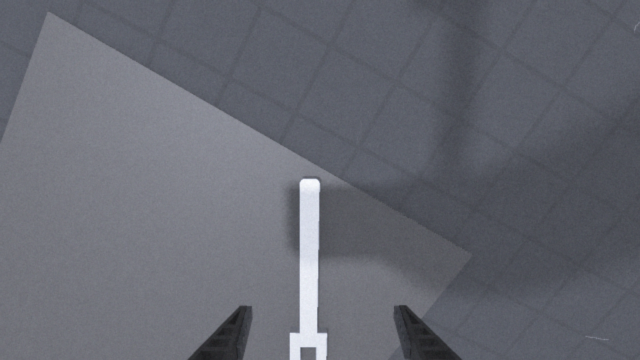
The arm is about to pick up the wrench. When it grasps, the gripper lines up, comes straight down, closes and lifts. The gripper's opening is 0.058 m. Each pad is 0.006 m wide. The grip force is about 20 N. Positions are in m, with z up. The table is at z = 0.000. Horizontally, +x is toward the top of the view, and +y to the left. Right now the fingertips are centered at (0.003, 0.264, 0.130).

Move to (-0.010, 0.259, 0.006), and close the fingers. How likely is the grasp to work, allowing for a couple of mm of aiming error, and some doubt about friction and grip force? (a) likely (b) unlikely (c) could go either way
c

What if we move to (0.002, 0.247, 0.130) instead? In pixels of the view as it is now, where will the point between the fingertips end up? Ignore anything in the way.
(362, 314)

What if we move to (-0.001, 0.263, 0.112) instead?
(325, 293)
